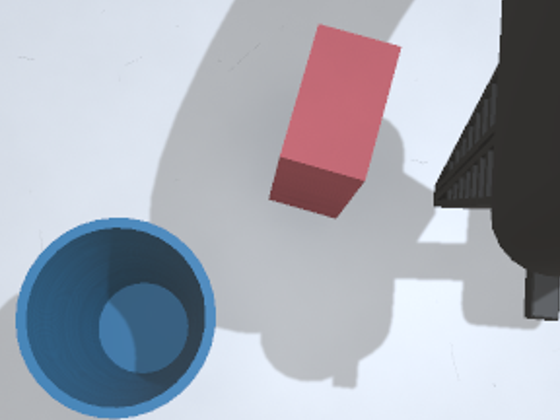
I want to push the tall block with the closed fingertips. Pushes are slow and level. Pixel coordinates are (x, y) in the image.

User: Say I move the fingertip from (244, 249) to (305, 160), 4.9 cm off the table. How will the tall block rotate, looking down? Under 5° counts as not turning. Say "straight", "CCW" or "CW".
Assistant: straight
